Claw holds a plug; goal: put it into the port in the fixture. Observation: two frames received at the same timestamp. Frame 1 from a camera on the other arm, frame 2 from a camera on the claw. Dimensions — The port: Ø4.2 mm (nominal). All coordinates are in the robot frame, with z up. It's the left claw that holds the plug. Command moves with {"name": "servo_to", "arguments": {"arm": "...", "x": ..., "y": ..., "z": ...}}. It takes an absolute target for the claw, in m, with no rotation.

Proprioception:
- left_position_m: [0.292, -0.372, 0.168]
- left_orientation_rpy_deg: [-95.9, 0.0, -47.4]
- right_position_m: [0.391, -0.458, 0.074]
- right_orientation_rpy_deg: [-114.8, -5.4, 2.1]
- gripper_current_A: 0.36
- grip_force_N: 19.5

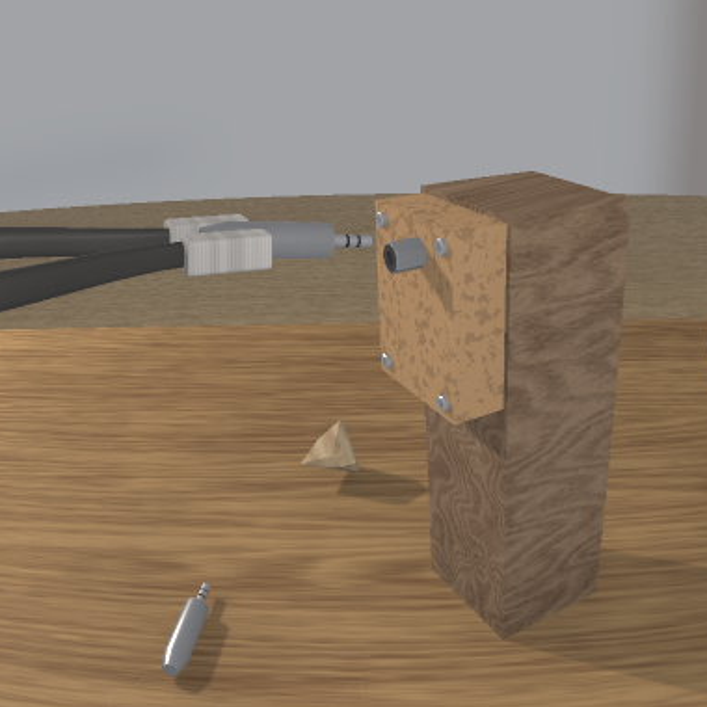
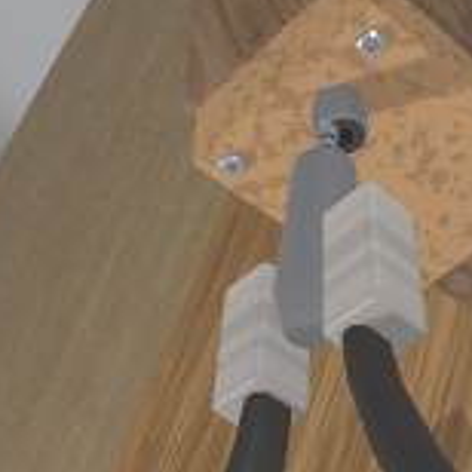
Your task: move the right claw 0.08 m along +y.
{"name": "servo_to", "arguments": {"arm": "right", "x": 0.391, "y": -0.378, "z": 0.074}}

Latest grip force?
19.5 N
